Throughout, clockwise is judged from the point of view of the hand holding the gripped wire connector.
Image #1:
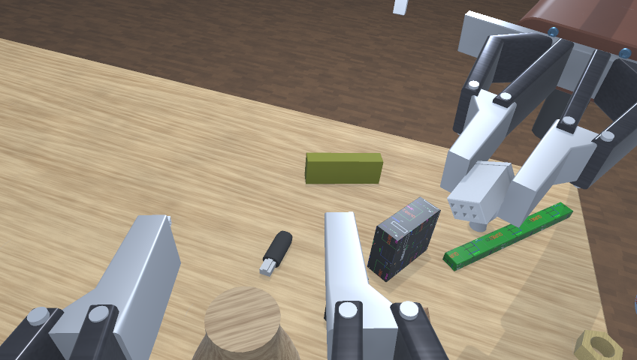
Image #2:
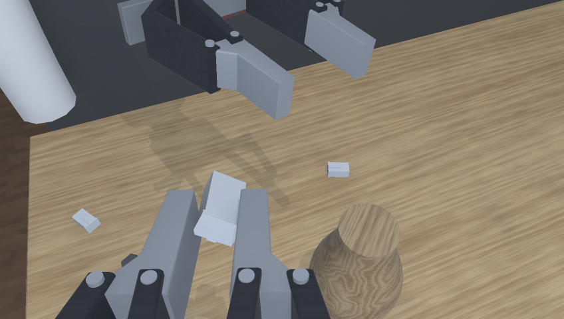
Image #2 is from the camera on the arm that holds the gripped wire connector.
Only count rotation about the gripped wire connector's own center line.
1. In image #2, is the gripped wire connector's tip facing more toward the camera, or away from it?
Away
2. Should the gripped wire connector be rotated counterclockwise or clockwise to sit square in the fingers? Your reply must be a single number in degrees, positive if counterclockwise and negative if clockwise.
28
